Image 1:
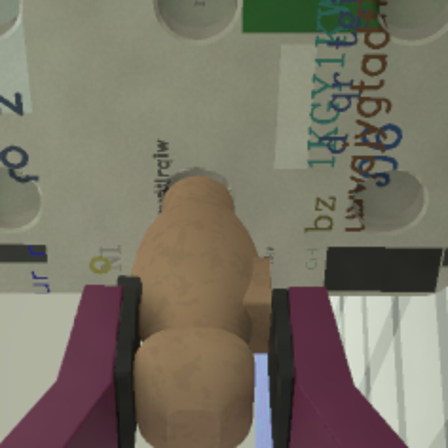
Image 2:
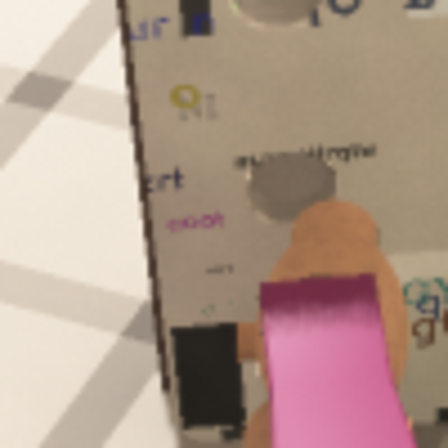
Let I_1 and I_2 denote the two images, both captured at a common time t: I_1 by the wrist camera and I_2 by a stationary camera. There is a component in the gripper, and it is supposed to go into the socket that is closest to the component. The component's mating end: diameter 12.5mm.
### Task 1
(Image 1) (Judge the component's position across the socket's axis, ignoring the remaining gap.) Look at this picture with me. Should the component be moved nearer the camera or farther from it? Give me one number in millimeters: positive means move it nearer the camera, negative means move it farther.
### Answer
-5.5 mm
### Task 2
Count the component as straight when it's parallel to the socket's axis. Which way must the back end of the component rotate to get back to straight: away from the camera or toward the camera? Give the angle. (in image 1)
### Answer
Toward the camera, 6°
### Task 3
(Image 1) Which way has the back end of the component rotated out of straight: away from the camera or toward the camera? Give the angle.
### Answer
Away from the camera, 6°
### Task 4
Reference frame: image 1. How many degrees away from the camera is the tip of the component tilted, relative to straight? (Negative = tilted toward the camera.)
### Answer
-6°
